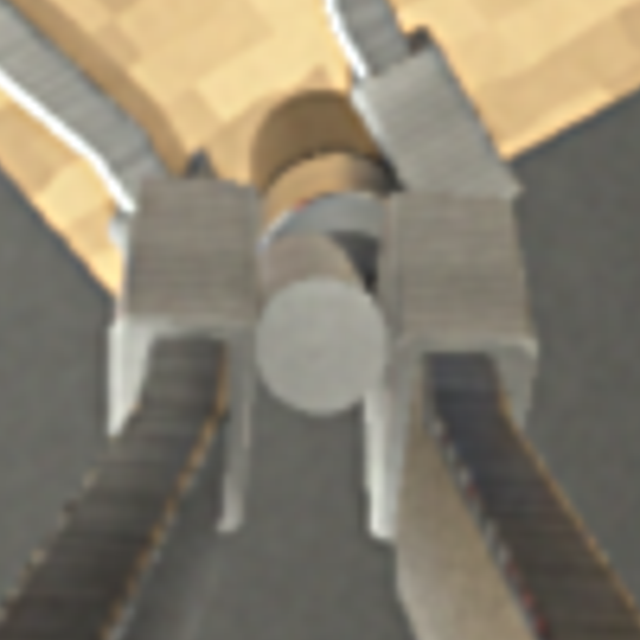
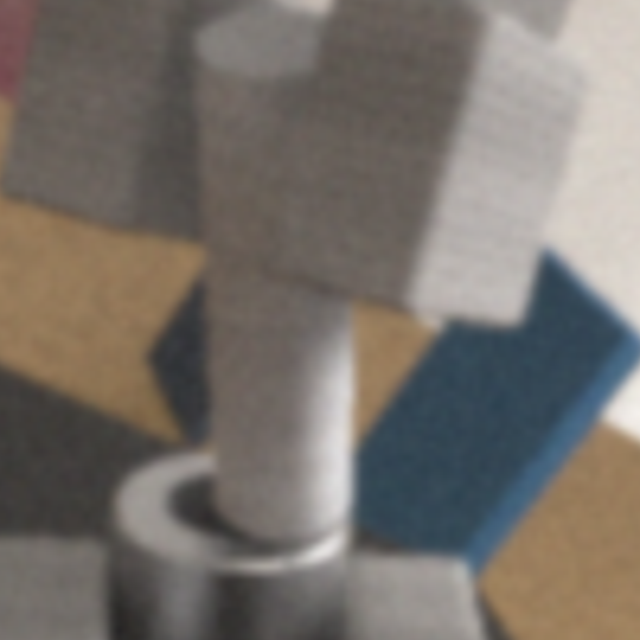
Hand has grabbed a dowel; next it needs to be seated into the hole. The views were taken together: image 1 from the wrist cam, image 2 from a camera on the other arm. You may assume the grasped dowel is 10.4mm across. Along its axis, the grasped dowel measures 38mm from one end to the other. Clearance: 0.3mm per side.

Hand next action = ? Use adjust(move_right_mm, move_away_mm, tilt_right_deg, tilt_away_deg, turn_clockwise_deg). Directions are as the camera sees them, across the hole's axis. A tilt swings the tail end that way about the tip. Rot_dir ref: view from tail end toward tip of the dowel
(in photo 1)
adjust(4.3, 1.2, -2, 12, 0)
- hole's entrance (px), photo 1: (345, 281)
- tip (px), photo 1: (302, 284)
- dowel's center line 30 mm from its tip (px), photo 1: (316, 330)
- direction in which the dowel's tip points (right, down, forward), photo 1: [-0.01, 0.01, 1.00]
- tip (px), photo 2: (281, 495)
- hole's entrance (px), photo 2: (232, 504)
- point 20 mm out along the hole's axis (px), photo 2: (251, 269)
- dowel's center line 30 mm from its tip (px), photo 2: (276, 147)
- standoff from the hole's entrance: 3 mm
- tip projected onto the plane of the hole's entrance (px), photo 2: (279, 524)
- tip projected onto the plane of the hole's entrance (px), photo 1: (301, 276)
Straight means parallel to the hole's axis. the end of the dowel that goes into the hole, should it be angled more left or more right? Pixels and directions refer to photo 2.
left
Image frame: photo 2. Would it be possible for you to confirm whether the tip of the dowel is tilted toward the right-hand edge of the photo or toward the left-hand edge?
It is tilted toward the right-hand edge.
